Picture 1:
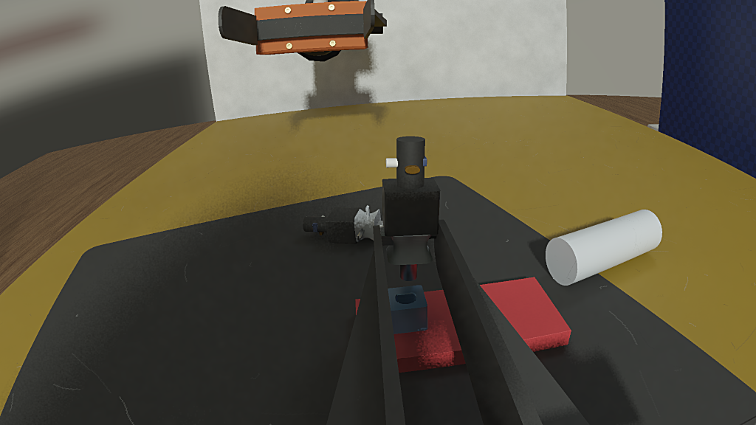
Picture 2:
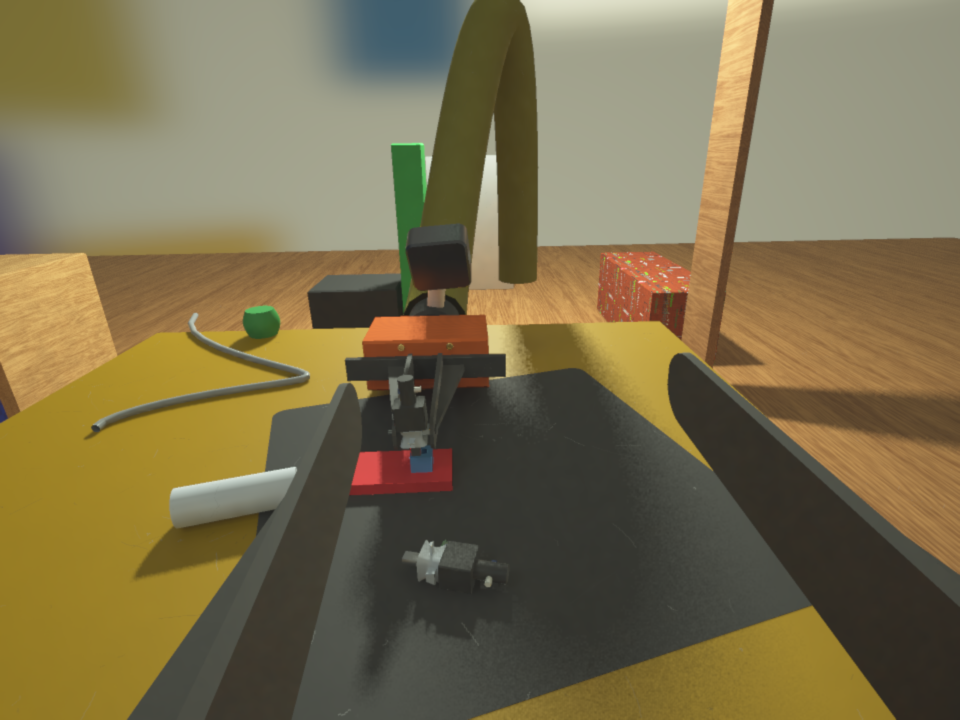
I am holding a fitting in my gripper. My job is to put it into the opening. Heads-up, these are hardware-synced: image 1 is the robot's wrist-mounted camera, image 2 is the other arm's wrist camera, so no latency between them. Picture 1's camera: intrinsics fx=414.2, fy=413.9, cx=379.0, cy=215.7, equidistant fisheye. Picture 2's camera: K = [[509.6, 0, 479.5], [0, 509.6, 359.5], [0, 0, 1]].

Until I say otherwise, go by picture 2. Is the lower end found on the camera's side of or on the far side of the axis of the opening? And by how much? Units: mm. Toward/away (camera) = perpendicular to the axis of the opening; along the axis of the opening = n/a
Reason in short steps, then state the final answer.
Picture 2: lower end at (416, 454), opening at (421, 451)
Picture 1: lower end at (408, 276), opening at (405, 297)
Let g be the gap along the axis, d the offset away from picture 2's camera, and s the offset to the right in picture 2
s ≈ -2.7 mm
In picture 2 it looks -1.3 mm out along the axis: 0.85 g + 0.53 d = -1.3
In picture 1 it looks 6.8 mm out along the axis: 0.81 g - 0.58 d - 0.12 s = 6.8
Solving: g = 2.9 mm, d = -7.1 mm
Answer: camera's side, 7.1 mm
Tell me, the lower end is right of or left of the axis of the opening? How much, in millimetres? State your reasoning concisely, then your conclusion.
Lower end at (416, 454), opening at (421, 451)
Gap along the axis ≈ 2.9 mm
Pushed straight in, it lands at (416, 459)
Its miss has a component of 4.9 px left
Scale that way ≈ 1.82 px/mm
Offset = 4.9 / 1.82 = 2.7 mm
Answer: left, 2.7 mm
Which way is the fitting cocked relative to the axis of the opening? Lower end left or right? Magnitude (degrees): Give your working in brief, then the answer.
Lower end at (416, 454)
30 mm back along its center line: (409, 406)
If it were straight, that would be at (412, 405)
The difference has a component of 3.7 px left
At about 1.94 px/mm, that's 3.7 / 1.94 = 1.9 mm
Its rear end leans asin(1.9 / 30) = 4° that way, so its lower end points right
Answer: right, 4°
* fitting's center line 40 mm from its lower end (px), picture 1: (410, 159)
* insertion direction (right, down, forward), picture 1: [0.07, 0.90, 0.42]
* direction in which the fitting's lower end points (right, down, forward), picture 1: [0.01, 0.92, 0.40]
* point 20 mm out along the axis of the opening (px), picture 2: (419, 420)
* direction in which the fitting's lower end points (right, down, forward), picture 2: [0.08, 0.91, 0.40]
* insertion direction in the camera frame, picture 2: [0.02, 0.93, 0.38]
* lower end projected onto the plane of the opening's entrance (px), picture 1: (408, 284)
